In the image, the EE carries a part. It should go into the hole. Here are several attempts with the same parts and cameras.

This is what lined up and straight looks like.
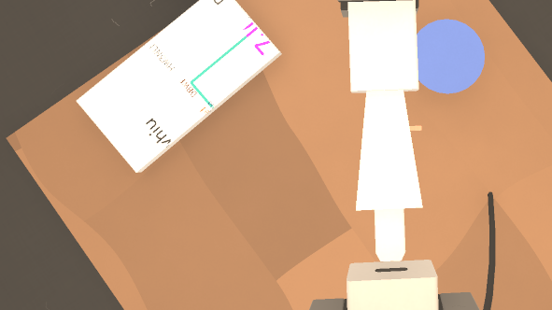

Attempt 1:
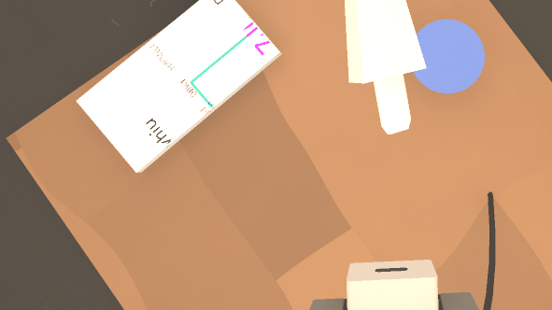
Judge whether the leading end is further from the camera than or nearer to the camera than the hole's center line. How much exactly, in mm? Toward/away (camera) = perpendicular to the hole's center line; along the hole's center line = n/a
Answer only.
8.8 mm nearer
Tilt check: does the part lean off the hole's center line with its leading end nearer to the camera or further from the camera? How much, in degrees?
13° further
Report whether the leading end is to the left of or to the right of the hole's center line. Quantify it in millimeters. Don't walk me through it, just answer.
2.5 mm right
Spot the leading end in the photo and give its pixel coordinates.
[397, 131]

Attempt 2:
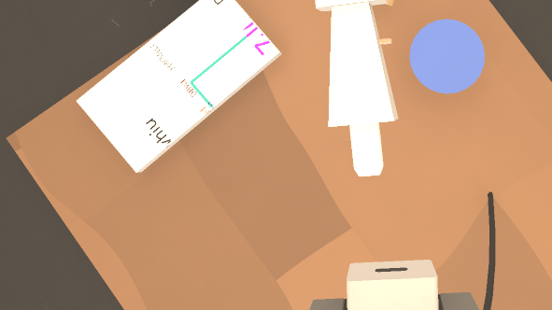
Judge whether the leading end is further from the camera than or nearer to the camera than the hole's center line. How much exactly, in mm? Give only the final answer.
0.4 mm nearer
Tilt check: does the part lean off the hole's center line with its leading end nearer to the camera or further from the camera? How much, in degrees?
5° further
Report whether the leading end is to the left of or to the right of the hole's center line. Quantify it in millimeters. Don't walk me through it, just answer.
4.0 mm left
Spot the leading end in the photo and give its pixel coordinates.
[369, 175]

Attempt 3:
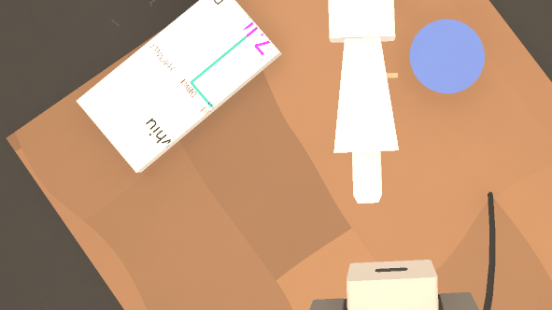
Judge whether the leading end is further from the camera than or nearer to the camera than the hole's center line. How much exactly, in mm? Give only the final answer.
3.2 mm further
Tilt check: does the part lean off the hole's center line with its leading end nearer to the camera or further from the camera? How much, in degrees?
0°
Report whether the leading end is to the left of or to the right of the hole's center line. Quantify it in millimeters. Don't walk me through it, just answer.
4.6 mm left
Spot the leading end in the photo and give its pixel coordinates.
[368, 202]

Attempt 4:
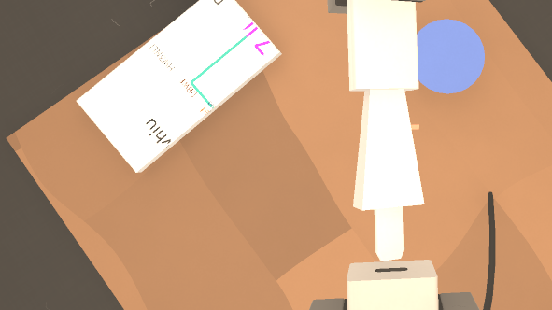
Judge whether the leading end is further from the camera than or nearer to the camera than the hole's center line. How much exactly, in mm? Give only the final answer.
0.0 mm
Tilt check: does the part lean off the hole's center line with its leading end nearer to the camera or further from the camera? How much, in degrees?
0°
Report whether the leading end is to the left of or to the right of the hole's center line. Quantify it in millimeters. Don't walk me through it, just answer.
0.1 mm left
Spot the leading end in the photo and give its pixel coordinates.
[390, 259]

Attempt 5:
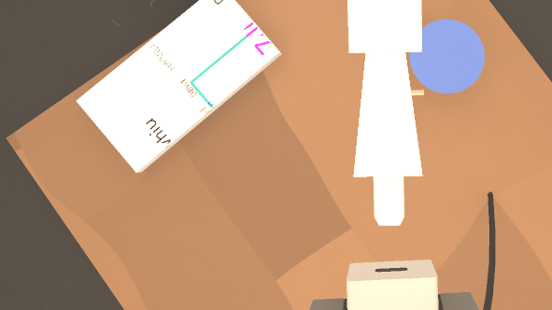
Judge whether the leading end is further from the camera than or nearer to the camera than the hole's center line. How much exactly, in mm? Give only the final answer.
1.3 mm nearer
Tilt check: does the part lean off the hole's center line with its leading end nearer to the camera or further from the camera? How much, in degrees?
11° further
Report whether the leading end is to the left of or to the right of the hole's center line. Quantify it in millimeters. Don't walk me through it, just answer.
0.0 mm
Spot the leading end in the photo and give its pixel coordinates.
[389, 224]
